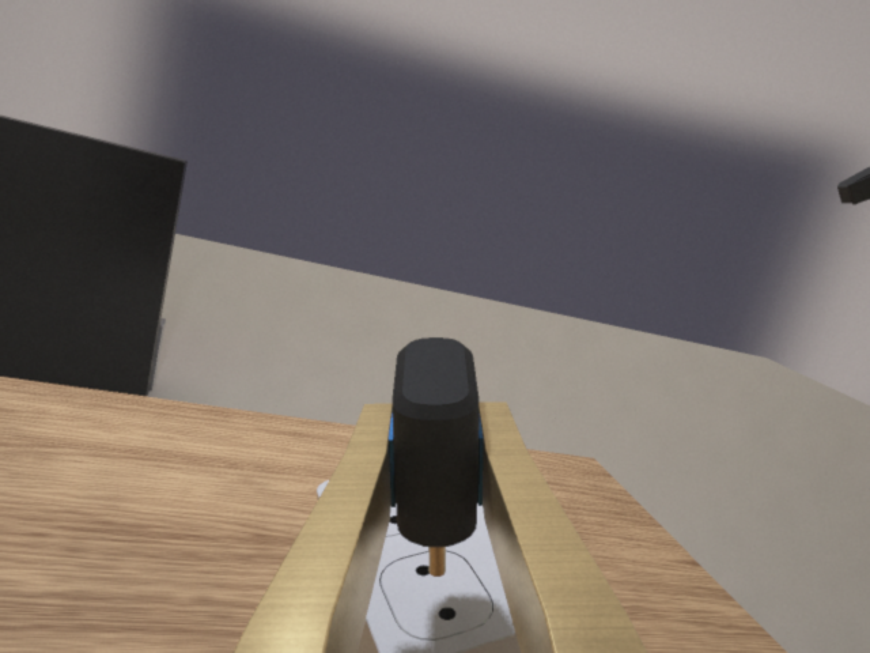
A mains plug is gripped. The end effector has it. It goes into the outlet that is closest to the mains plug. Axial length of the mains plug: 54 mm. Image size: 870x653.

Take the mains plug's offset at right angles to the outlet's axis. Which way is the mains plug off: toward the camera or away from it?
Toward the camera, 4.7 mm.

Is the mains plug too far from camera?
No

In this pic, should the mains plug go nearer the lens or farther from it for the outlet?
Farther

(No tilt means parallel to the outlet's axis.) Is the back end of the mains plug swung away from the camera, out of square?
No

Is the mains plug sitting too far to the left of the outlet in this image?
No

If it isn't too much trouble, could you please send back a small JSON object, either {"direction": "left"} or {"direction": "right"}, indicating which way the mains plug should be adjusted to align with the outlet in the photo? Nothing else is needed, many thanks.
{"direction": "left"}

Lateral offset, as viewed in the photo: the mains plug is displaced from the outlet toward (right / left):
Right

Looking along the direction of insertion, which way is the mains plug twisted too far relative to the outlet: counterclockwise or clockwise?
clockwise

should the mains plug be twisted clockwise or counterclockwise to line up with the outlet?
counterclockwise

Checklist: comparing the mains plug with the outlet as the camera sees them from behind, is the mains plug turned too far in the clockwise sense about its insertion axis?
Yes
